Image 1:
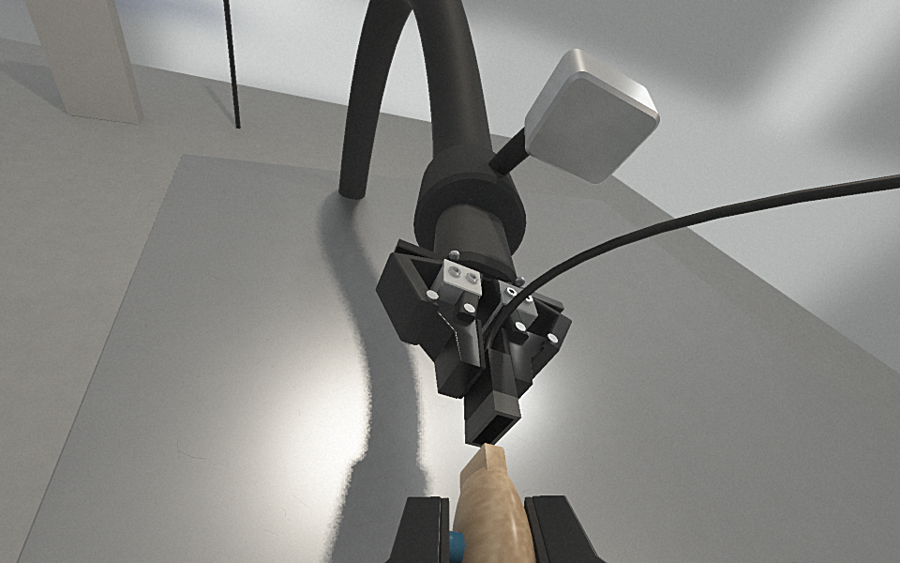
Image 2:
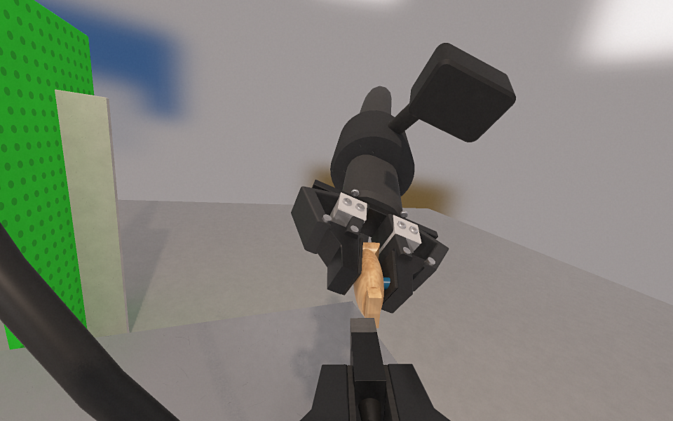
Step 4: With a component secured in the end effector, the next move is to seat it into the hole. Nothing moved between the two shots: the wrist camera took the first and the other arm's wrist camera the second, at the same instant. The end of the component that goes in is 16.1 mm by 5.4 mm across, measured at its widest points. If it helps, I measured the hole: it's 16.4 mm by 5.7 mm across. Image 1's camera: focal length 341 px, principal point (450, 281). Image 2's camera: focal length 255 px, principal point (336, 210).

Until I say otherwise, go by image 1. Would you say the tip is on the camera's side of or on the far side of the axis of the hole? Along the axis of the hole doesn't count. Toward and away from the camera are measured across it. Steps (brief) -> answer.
Image 1: tip at (480, 460), hole at (492, 431)
Image 2: tip at (373, 313), hole at (361, 339)
Let g be the gap along the axis, d the offset away from image 1's camera, and s the offset to the right in image 1
s ≈ -3.9 mm
In image 1 it looks 6.8 mm out along the axis: 0.86 g + 0.51 d + 0.01 s = 6.8
In image 2 it looks 9.0 mm out along the axis: 0.71 g - 0.56 d + 0.43 s = 9.0
Solving: g = 11.0 mm, d = -5.1 mm
Answer: Camera's side
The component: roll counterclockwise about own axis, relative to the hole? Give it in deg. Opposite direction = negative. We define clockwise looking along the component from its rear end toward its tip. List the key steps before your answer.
Across its tip, its midline runs from (472, 458) to (489, 461)
Matched to the hole, that would run from (472, 457) to (489, 462)
So it's rolled about 2° counterclockwise
Answer: 2
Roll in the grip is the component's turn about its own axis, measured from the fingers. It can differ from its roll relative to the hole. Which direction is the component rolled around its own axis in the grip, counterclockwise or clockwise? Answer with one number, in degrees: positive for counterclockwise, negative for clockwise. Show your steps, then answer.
Across its tip, its midline runs from (472, 458) to (489, 461)
Square in the fingers, that would run from (471, 460) to (490, 459)
So it's rolled about 22° clockwise
Answer: -22
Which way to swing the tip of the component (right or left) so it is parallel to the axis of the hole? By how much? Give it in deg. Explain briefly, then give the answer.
Tip at (480, 460)
20 mm back along its center line: (488, 551)
If it were straight, that would be at (487, 552)
The difference has a component of 1.3 px right
At about 4.59 px/mm, that's 1.3 / 4.59 = 0.3 mm
Its rear end leans asin(0.3 / 20) = 1° that way, so its tip points left
Answer: Right, 1°
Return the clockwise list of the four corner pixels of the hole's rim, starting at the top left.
(497, 414), (514, 419), (487, 446), (471, 442)
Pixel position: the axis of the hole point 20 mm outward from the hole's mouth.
(499, 505)
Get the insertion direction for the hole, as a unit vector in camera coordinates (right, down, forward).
[0.00, -0.58, 0.81]
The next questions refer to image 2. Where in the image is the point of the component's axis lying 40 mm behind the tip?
(364, 262)
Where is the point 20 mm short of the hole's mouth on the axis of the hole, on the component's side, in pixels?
(357, 304)
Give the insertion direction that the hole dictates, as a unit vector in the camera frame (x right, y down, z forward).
[0.00, 0.31, -0.95]
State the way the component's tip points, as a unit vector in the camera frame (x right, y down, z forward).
[0.00, 0.34, -0.94]
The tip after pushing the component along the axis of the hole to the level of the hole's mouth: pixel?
(378, 334)
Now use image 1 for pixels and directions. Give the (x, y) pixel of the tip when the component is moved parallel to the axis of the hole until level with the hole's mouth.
(478, 422)
